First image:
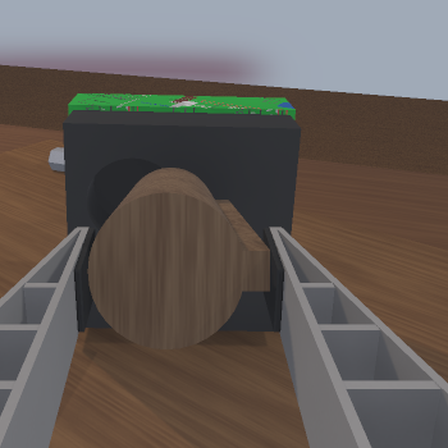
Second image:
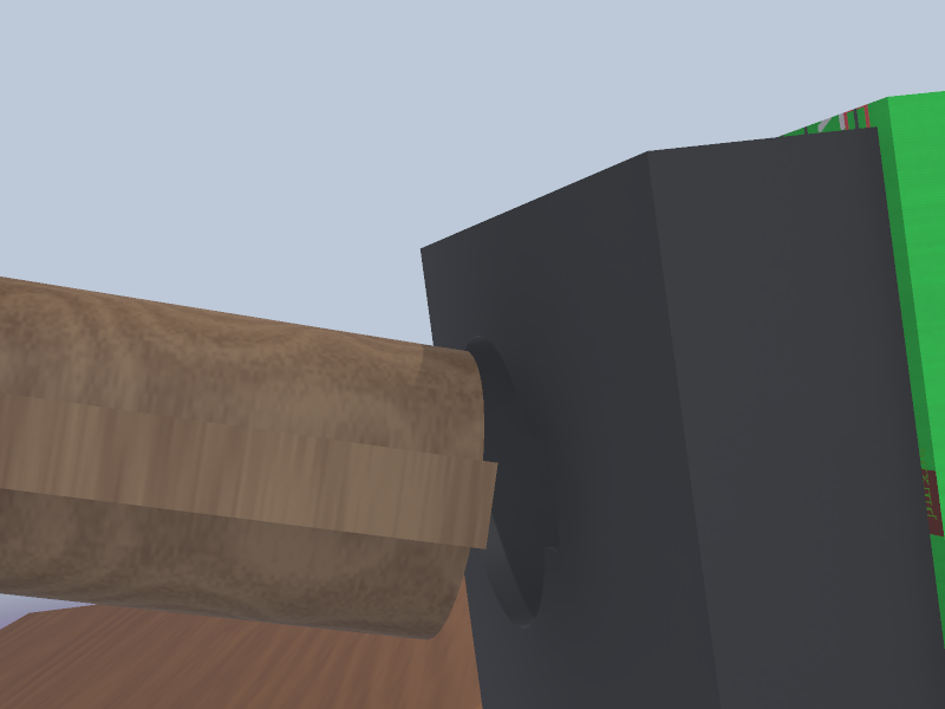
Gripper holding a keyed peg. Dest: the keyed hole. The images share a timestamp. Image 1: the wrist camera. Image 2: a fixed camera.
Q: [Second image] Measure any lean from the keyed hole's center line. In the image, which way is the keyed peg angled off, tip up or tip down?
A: Tip down
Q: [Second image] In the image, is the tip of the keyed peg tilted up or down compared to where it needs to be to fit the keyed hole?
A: down
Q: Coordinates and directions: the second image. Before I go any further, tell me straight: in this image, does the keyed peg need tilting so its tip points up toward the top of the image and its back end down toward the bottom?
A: Yes
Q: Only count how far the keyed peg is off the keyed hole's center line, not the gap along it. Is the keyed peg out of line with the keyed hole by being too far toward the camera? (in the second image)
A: Yes
